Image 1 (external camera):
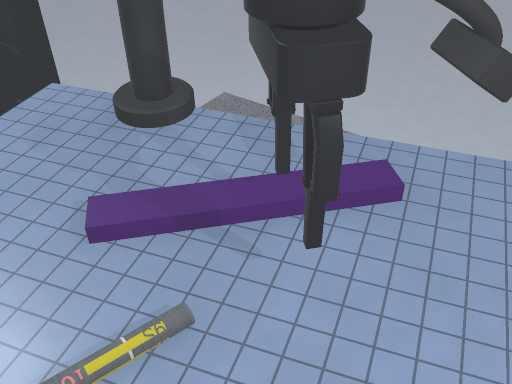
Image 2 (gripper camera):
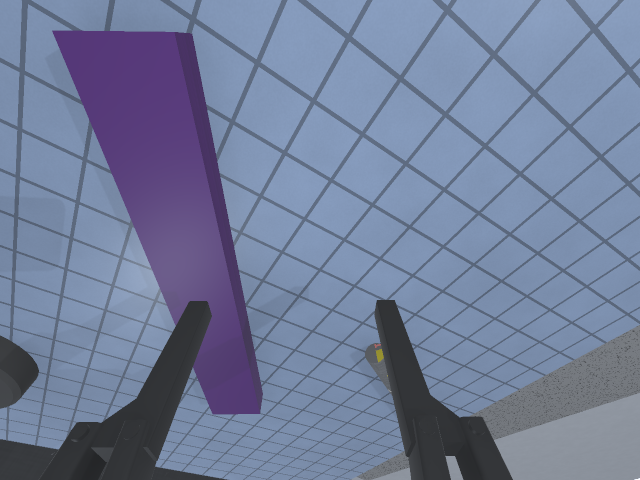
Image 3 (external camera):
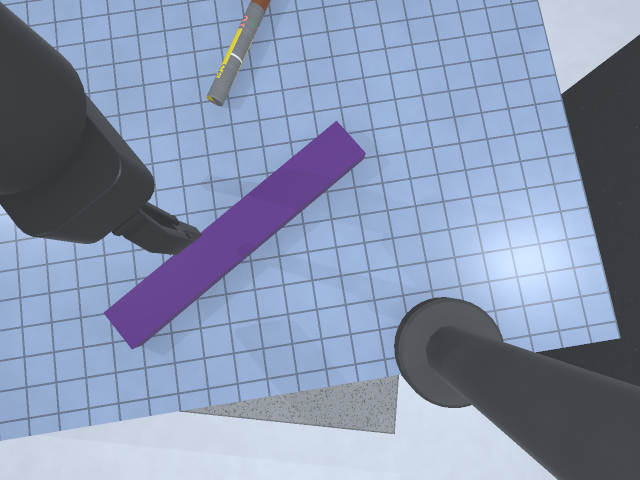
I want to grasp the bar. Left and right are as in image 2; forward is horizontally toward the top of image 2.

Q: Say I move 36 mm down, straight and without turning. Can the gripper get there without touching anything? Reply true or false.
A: false

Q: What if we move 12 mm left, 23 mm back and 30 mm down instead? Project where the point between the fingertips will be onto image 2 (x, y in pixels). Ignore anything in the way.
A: [277, 296]

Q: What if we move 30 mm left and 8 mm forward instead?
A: [225, 297]

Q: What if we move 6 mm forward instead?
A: [292, 298]

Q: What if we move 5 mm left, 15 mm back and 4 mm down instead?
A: [285, 323]

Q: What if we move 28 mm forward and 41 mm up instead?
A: [279, 348]
